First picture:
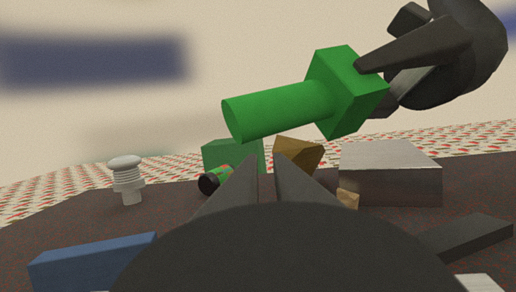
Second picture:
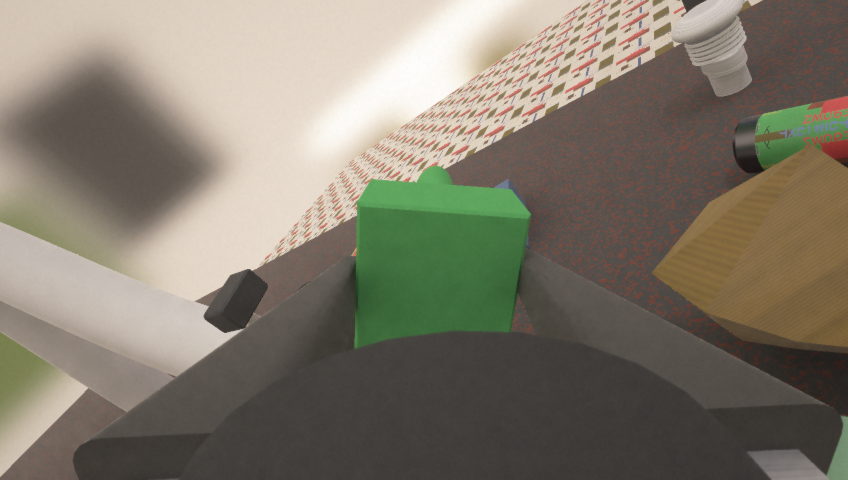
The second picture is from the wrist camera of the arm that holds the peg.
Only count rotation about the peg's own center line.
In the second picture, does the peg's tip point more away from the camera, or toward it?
away
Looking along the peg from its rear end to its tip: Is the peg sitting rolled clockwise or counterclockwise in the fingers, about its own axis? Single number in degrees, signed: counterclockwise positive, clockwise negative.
-7
